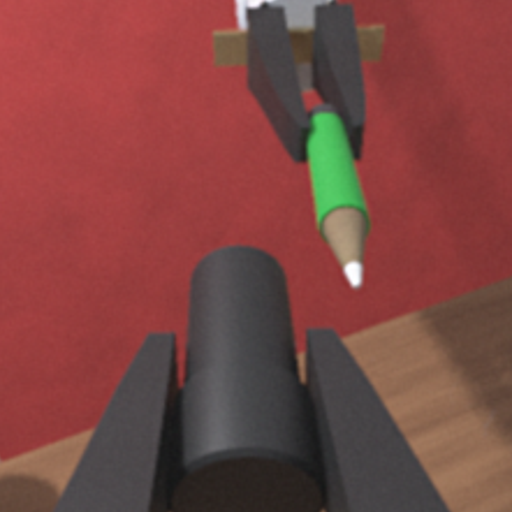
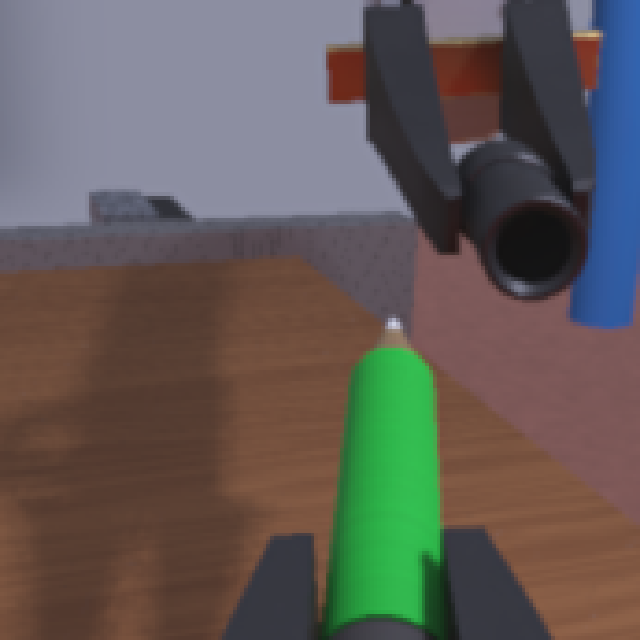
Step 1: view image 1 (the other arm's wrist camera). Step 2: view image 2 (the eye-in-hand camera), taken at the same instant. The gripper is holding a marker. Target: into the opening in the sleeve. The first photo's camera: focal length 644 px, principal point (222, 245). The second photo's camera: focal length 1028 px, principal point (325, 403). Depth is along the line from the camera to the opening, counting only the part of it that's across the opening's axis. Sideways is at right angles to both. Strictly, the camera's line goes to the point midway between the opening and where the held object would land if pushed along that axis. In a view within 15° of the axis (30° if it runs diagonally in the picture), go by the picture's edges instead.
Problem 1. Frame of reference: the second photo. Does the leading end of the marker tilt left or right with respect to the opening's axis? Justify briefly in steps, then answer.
Leading end at (393, 322)
50 mm back along its center line: (389, 445)
If it were straight, that would be at (407, 435)
The difference has a component of 20.6 px left
At about 6.53 px/mm, that's 20.6 / 6.53 = 3.2 mm
Its back end leans asin(3.2 / 50) = 4° that way, so its leading end points right
=> right
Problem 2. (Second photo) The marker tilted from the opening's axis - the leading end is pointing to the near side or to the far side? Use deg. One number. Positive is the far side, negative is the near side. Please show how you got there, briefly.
Leading end at (393, 322)
50 mm back along its center line: (389, 445)
If it were straight, that would be at (407, 435)
The difference has a component of 3.2 px to the far side
At about 5.91 px/mm, that's 3.2 / 5.91 = 0.5 mm
Its back end leans asin(0.5 / 50) = 1° that way, so its leading end points to the near side
=> -1
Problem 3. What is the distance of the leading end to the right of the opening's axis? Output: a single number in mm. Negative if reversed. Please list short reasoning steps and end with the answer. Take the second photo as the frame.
Leading end at (393, 322), opening at (535, 250)
Gap along the axis ≈ 10.9 mm
Pushed straight in, it lands at (390, 304)
Its miss has a component of 154.1 px left
Scale that way ≈ 4.98 px/mm
Offset = 154.1 / 4.98 = 30.9 mm
=> -30.9
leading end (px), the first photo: (357, 286)
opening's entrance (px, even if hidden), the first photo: (238, 284)
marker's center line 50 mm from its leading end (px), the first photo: (337, 192)
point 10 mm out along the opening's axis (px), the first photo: (237, 258)
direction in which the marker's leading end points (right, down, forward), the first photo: [-0.06, 0.53, -0.85]
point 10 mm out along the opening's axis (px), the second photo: (544, 265)
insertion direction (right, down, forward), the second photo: [0.02, -0.41, 0.91]
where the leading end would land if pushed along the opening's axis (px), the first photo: (365, 315)
